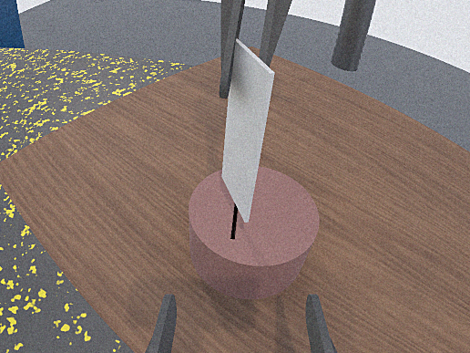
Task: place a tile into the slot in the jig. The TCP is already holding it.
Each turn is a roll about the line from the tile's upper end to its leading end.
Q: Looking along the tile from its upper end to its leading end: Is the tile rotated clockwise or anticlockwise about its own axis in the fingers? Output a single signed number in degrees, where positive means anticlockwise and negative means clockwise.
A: 28
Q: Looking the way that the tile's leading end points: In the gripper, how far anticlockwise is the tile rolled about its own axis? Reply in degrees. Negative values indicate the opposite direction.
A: 28
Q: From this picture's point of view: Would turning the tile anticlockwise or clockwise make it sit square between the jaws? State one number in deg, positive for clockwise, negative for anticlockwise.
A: 28
